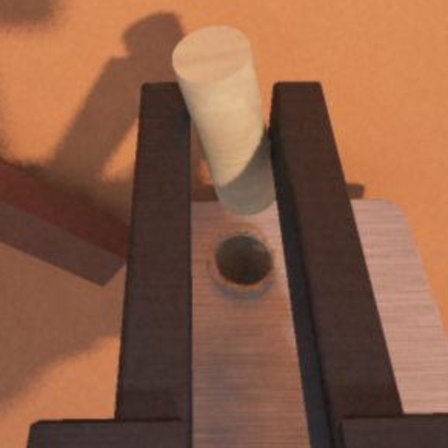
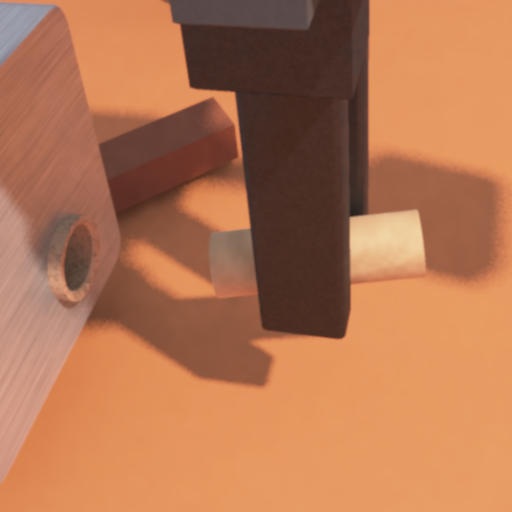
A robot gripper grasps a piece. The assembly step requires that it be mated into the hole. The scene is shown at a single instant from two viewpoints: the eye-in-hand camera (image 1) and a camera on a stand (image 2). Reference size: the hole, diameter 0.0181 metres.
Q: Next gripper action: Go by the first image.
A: Swing the piece's tail end 11 degrees right and 7 degrees farther from the camera, pivoting on its tip. Shift the piece 0.6 mm right and 2.3 mm farther from the camera. Then slide it straight in.

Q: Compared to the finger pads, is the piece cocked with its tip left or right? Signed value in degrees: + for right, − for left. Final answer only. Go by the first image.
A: 12
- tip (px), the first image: (247, 188)
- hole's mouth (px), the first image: (243, 257)
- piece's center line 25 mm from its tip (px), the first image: (232, 133)
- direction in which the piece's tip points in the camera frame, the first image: [0.21, 0.68, 0.71]
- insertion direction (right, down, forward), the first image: [0.00, 0.76, 0.66]
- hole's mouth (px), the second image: (81, 258)
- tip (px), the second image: (216, 265)
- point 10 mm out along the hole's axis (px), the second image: (115, 262)
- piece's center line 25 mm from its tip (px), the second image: (311, 255)
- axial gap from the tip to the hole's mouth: 38.1 mm
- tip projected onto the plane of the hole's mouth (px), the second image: (80, 249)
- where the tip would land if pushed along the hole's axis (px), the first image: (241, 264)
